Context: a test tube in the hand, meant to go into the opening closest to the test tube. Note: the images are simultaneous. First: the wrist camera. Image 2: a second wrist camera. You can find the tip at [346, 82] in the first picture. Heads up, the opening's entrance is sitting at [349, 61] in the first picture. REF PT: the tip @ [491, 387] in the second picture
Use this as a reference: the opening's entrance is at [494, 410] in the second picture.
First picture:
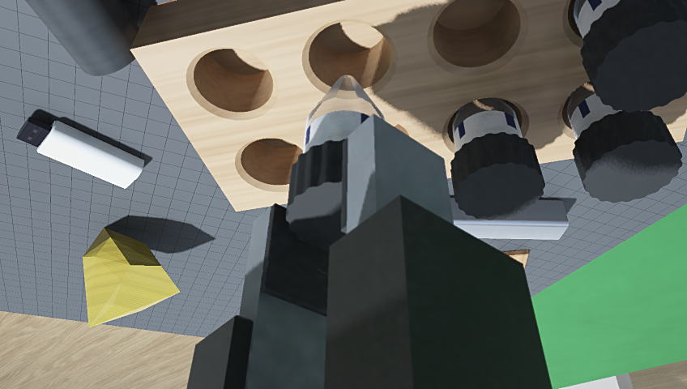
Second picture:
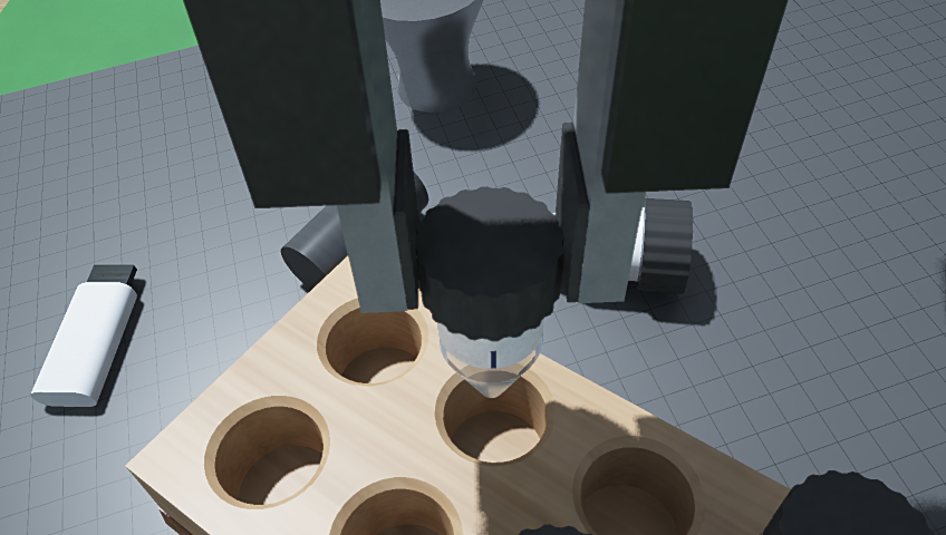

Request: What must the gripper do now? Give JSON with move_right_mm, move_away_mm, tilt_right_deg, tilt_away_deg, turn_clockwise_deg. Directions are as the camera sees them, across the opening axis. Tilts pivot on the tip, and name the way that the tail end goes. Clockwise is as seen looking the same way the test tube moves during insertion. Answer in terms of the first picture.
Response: {"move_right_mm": 0.8, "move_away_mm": -0.3, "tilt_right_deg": 0, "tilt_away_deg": 0, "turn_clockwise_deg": 0}
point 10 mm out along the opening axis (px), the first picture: [349, 81]
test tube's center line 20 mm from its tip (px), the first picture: [346, 127]
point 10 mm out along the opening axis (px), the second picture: [494, 389]
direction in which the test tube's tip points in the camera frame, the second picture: [0.02, 0.65, 0.76]
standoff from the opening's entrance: 10.0 mm
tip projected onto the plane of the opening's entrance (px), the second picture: [492, 409]
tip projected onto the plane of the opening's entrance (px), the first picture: [347, 62]
